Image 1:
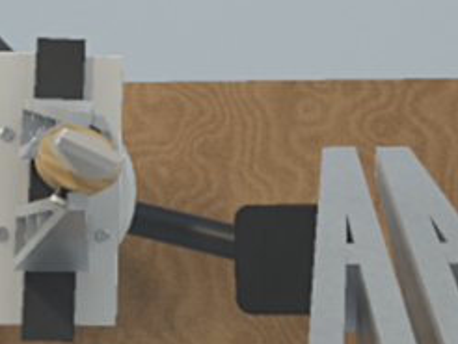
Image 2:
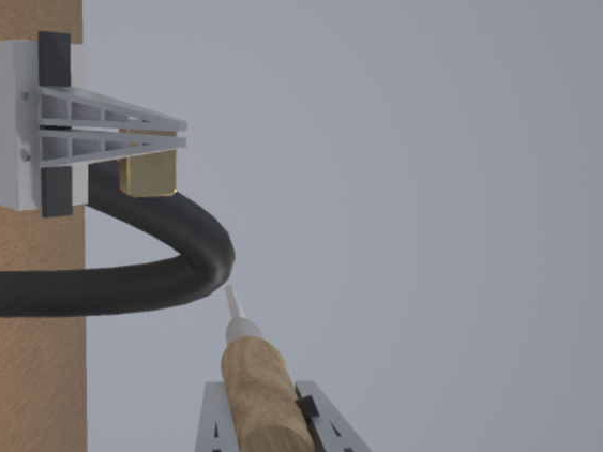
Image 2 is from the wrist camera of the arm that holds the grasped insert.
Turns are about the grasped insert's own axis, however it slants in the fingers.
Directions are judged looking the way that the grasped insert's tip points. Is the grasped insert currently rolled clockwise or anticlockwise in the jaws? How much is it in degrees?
anticlockwise, 23°
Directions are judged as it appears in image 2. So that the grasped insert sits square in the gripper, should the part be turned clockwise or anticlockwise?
clockwise
